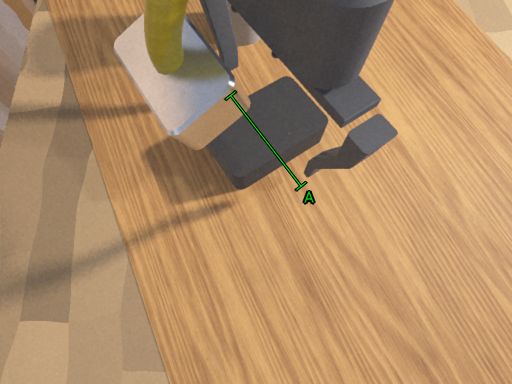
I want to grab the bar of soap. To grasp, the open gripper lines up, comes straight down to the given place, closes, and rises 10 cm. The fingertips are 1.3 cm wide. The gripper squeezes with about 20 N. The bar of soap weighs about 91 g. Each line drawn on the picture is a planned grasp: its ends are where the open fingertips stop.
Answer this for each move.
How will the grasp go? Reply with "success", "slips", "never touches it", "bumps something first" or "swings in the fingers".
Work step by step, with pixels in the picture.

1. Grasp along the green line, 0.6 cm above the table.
Open fingertips: (230, 95) and (301, 186)
Way in: clear.
The fingers overlap it by 1.9 cm from their tips.
Width at the pads: 5.3 cm
Once gripped, the pads press on it head-on.
Weight: about 91 g
Center of mass: (264, 132), 0.1 cm horizontally from the middle of where it's gripped
The pads can hold that.
Answer: success
